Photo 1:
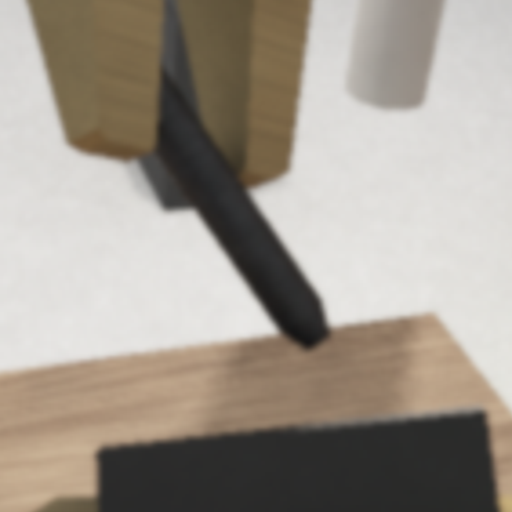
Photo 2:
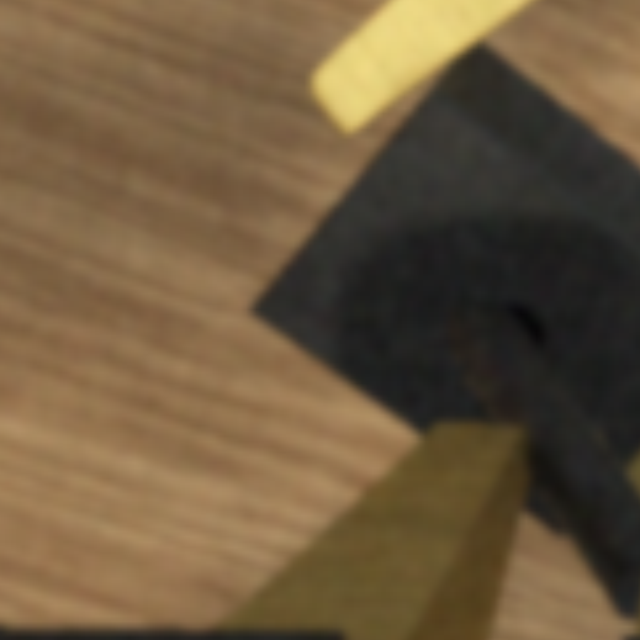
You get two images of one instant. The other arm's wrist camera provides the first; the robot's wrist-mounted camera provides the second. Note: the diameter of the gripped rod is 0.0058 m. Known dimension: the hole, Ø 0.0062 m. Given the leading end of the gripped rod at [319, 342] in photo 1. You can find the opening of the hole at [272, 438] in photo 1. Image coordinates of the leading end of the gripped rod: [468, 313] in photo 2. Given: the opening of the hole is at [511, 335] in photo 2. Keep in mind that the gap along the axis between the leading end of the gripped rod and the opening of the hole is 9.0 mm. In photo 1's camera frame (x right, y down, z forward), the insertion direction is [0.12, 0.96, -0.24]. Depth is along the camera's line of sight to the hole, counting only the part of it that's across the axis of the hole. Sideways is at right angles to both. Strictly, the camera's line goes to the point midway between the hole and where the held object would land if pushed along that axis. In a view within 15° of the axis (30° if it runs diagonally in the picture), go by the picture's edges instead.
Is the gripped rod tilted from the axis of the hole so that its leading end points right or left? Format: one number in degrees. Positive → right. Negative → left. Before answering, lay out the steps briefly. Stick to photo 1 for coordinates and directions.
Leading end at [319, 342]
20 mm back along its center line: [209, 183]
If it were straight, that would be at [301, 161]
The difference has a component of 92.6 px left
At about 9.59 px/mm, that's 92.6 / 9.59 = 9.7 mm
Its rear end leans asin(9.7 / 20) = 29° that way, so its leading end points right
Answer: 29
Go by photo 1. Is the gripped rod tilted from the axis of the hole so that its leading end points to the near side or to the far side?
Far side
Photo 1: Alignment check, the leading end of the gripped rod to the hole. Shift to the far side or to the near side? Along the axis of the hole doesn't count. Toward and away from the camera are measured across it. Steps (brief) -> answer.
Photo 1: leading end at [319, 342], hole at [272, 438]
Photo 2: leading end at [468, 313], hole at [511, 335]
Let g be the gap along the axis, d the offset away from photo 1's camera, and s the offset to the right in photo 1
s ≈ 5.7 mm
In photo 1 it looks 9.3 mm out along the axis: 1.0 g - 0.08 d = 9.3
In photo 2 it looks -0.4 mm out along the axis: 0.47 g + 0.82 d - 0.34 s = -0.4
Solving: g = 9.0 mm, d = -3.3 mm
Answer: Far side
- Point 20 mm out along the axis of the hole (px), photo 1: [256, 253]
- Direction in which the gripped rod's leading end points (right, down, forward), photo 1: [0.55, 0.83, 0.11]
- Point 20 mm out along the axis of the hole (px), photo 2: [463, 450]
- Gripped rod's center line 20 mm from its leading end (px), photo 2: [563, 454]
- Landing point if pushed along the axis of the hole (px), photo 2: [489, 269]
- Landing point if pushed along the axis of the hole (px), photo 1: [327, 429]
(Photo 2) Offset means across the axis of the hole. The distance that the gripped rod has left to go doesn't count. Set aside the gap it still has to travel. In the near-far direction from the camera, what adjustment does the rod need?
Move it farther from the camera.
